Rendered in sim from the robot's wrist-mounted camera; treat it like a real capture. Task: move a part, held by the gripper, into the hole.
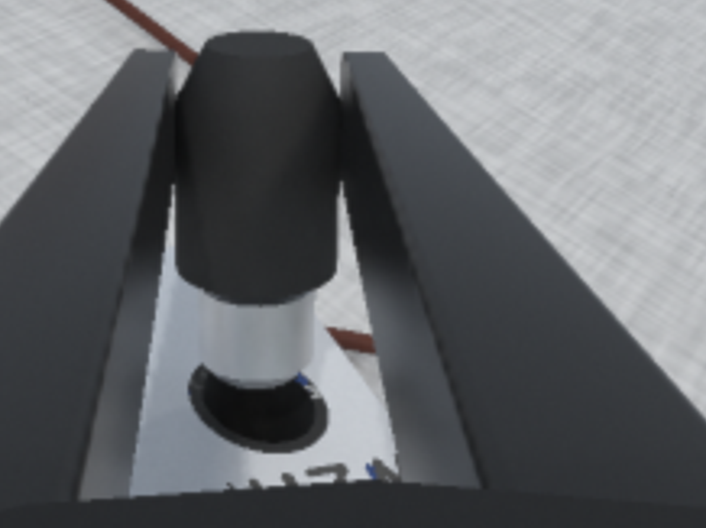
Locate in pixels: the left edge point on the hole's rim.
[203, 382]
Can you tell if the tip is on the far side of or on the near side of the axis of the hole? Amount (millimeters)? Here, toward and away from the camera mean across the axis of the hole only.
4.0 mm to the near side
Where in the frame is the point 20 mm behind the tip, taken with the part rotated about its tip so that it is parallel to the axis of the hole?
[294, 236]
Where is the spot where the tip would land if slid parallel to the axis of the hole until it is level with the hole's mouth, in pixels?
[240, 416]
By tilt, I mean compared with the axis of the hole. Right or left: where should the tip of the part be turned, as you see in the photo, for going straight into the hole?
left
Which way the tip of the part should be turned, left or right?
It should be turned to the left.
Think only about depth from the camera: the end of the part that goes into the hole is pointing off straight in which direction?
Toward the camera
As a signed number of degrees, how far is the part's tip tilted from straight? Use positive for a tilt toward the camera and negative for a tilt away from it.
+8°
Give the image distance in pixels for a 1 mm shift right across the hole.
7.7
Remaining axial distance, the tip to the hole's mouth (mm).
7.8 mm
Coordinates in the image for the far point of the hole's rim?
[269, 366]
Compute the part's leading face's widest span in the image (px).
81
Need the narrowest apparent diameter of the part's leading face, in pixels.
39
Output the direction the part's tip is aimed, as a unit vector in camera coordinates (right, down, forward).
[-0.01, 0.98, 0.20]
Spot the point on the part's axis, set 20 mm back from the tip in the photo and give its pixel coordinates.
[257, 218]
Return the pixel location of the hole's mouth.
[258, 401]
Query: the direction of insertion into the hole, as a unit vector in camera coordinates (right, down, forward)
[-0.23, 0.90, 0.37]
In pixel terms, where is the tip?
[255, 368]
